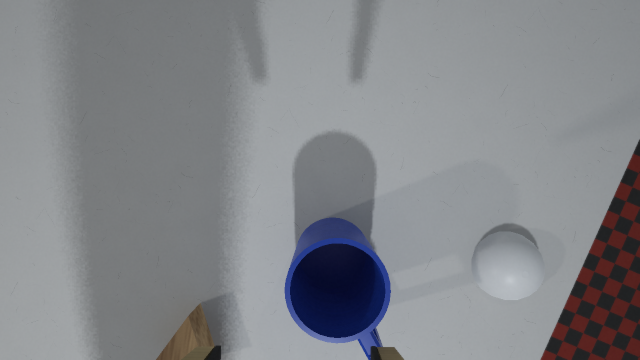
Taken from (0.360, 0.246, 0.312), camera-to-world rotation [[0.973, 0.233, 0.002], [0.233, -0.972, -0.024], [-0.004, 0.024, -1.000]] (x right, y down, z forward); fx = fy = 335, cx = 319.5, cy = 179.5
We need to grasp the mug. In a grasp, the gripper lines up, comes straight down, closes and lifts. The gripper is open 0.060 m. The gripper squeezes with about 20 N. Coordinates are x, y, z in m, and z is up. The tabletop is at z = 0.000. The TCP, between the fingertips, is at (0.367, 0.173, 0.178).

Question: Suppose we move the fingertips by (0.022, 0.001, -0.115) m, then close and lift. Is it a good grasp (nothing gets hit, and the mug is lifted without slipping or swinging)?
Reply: No.
